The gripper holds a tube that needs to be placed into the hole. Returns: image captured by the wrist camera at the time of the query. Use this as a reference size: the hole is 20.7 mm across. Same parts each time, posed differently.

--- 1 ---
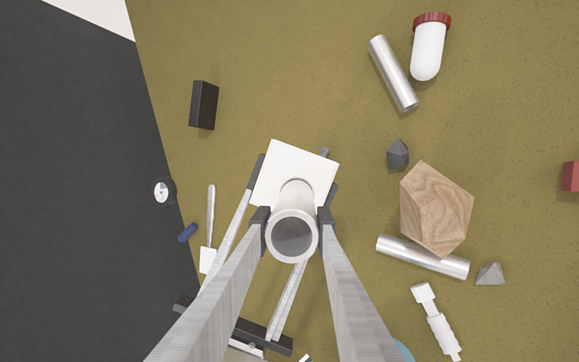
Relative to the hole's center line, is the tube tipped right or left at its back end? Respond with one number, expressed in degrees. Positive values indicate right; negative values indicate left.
0
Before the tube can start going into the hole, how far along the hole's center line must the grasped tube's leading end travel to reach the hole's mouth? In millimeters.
Can't tell exactly from nearly end-on: about 0 to 7 mm. A look from the side would settle it.

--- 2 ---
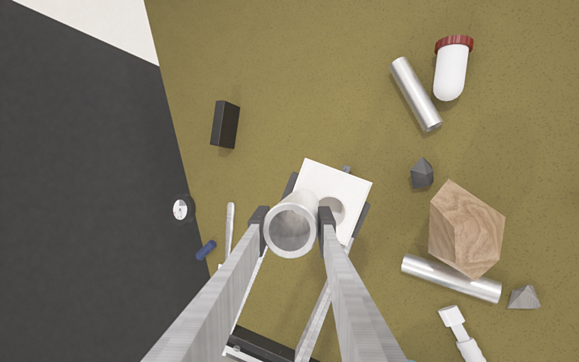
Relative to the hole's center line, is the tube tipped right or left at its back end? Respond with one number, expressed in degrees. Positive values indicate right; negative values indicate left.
-2
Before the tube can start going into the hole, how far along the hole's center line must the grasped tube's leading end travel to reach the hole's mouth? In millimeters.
Can't tell exactly from nearly end-on: about 0 to 8 mm. A look from the side would settle it.

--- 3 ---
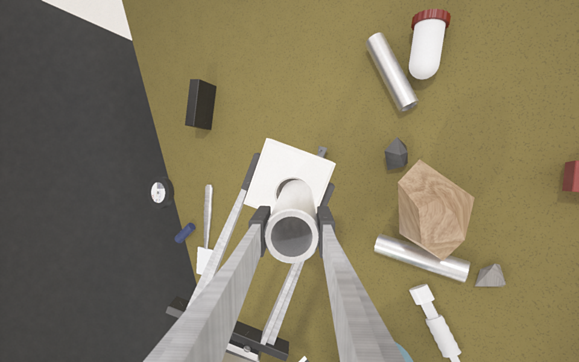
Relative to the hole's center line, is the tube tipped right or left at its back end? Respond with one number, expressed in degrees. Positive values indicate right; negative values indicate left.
0
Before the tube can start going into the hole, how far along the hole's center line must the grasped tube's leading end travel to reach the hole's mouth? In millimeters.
Can't tell exactly from nearly end-on: about 0 to 3 mm. A look from the side would settle it.

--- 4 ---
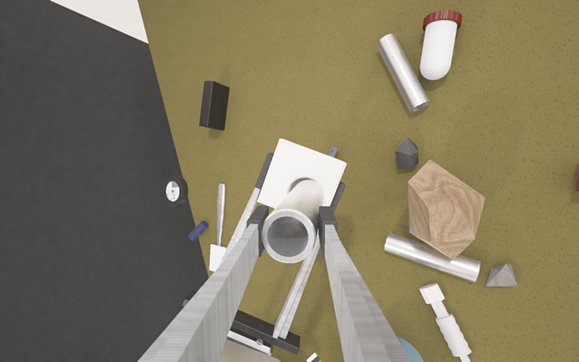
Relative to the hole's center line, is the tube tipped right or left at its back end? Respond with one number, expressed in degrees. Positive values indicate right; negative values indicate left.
-4
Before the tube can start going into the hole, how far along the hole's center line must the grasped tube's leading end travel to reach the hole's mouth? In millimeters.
Can't tell exactly from nearly end-on: about 0 to 10 mm. A look from the side would settle it.

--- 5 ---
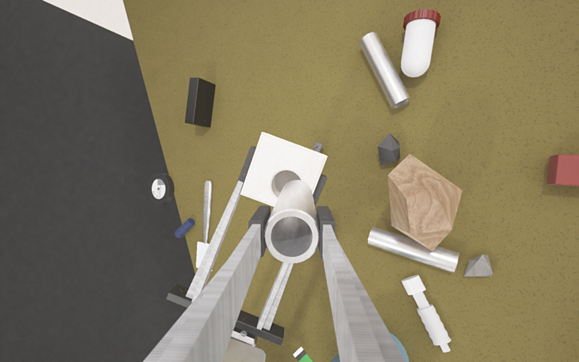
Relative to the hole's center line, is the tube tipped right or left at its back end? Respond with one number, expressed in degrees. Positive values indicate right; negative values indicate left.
0
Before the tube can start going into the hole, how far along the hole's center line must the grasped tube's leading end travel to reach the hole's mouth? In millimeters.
Can't tell exactly from nearly end-on: about 0 to 14 mm. A look from the side would settle it.

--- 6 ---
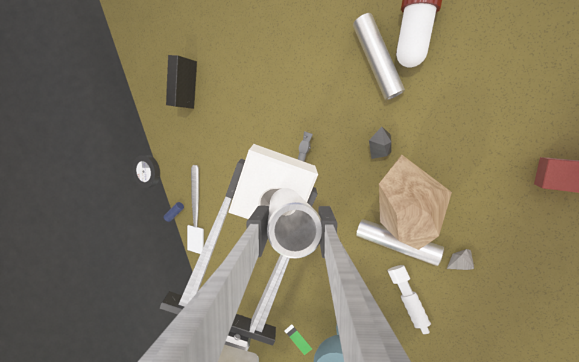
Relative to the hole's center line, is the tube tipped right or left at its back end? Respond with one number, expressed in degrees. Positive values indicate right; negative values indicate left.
+2
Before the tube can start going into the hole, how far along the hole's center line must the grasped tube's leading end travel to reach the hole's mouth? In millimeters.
5 mm

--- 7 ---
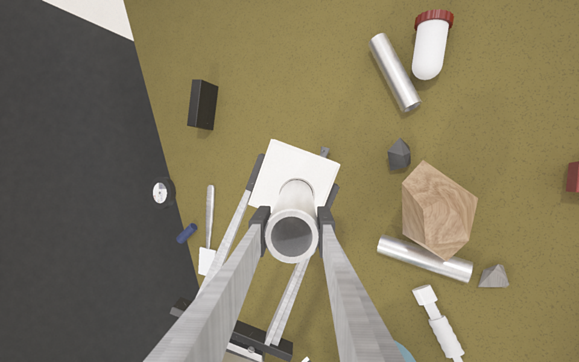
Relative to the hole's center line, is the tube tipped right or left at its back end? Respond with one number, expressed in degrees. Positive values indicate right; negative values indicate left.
0
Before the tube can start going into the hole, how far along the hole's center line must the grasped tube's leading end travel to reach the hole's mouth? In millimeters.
Can't tell exactly from nearly end-on: about 0 to 3 mm. A look from the side would settle it.
